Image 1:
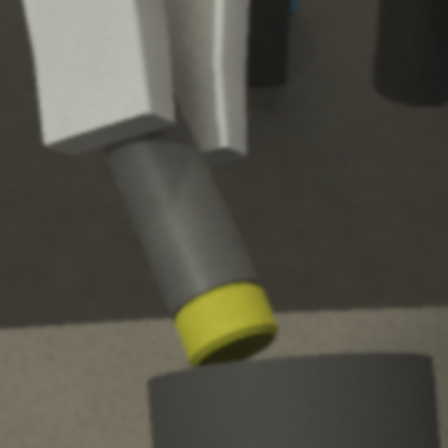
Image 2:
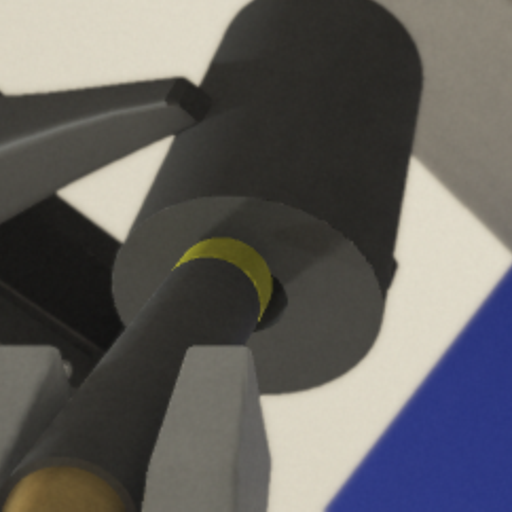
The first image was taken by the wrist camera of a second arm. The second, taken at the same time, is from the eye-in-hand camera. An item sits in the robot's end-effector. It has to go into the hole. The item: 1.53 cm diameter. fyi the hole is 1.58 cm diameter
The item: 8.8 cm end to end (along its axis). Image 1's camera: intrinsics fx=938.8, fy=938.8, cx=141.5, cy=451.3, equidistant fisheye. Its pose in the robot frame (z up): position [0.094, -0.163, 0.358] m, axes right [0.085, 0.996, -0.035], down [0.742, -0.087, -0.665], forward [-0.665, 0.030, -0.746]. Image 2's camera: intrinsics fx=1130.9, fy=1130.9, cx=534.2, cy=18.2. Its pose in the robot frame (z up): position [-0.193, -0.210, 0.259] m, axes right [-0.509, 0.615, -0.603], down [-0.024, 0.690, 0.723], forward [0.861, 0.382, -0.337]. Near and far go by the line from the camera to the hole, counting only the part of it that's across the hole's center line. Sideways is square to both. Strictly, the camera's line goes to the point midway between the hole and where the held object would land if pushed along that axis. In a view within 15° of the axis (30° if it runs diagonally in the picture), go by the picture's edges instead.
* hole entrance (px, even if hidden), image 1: [280, 370]
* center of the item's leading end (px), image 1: [236, 351]
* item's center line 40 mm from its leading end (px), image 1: [150, 147]
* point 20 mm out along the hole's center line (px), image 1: [268, 244]
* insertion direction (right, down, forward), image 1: [0.08, 1.00, -0.01]
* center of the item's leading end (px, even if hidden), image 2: [225, 280]
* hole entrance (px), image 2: [239, 297]
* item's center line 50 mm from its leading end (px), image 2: [108, 458]
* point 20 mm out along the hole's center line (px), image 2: [208, 393]
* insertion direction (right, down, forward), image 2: [0.01, -0.50, 0.86]
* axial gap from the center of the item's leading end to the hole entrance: 3.8 mm
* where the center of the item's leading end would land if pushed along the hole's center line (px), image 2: [231, 264]
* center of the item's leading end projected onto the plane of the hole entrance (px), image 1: [238, 375]

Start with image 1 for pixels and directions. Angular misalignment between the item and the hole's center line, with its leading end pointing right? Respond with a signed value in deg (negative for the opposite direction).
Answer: 17

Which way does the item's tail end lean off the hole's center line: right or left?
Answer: left

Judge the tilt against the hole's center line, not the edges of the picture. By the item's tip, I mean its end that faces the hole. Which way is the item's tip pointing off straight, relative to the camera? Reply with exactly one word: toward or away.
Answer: toward

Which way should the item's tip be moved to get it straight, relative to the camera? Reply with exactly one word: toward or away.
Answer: away

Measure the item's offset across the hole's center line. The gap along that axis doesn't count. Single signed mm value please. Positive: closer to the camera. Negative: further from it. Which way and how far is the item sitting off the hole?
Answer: -3.1

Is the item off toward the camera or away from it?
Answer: away

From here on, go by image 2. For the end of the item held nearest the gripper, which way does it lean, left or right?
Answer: left

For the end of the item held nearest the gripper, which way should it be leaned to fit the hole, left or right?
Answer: right
